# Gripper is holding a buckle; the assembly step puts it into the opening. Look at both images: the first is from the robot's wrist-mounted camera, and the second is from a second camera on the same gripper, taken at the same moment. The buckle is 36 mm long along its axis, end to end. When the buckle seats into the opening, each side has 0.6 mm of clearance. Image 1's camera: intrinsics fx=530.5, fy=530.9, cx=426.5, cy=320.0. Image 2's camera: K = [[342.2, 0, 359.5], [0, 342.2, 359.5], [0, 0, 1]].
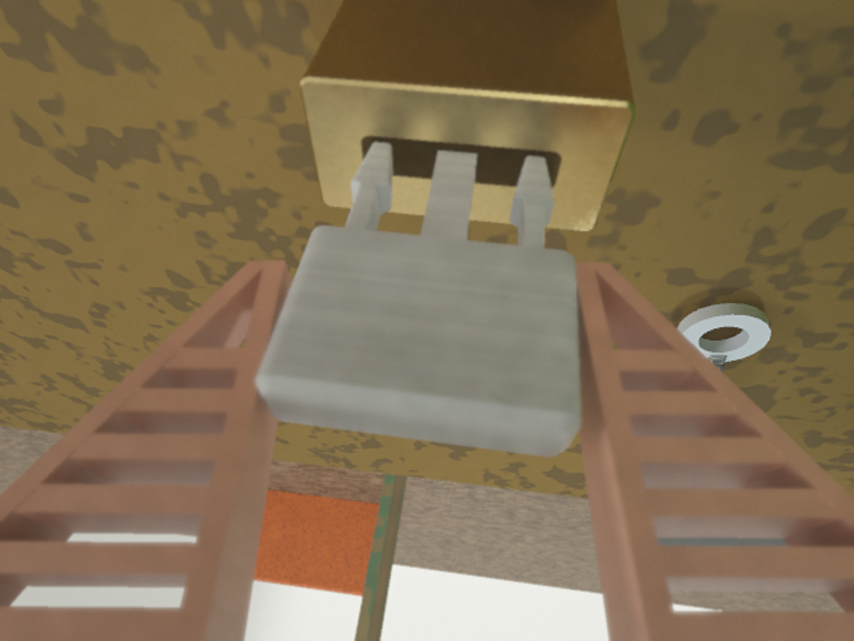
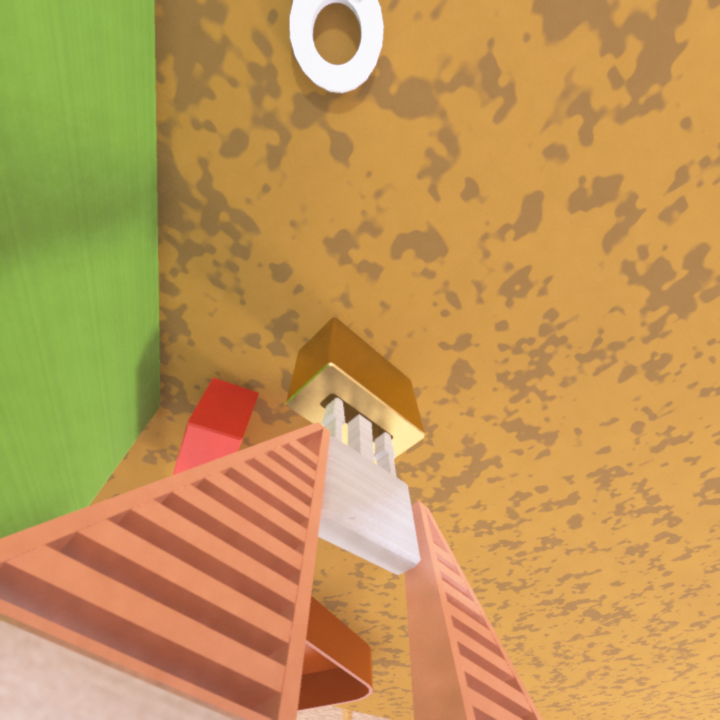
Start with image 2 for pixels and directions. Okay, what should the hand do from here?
It's lined up and straight, so slide it straight in.
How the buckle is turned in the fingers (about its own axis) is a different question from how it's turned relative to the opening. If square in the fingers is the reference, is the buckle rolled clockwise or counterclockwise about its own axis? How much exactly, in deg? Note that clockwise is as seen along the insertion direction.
0°
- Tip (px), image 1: (457, 165)
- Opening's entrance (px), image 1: (459, 163)
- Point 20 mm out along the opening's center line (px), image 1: (440, 281)
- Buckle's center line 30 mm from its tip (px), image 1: (423, 364)
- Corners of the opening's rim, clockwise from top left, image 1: (360, 134), (563, 152), (554, 190), (364, 173)
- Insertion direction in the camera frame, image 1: [0.13, -0.79, 0.59]
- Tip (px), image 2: (359, 421)
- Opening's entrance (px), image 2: (358, 421)
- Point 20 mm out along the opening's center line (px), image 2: (359, 479)
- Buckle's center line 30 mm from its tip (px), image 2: (363, 518)
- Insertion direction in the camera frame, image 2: [-0.03, -0.54, 0.84]
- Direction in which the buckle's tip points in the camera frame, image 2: [-0.03, -0.54, 0.84]
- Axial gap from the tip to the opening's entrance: 0 mm
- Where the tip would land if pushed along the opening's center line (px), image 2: (359, 421)
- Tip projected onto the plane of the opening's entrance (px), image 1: (457, 164)
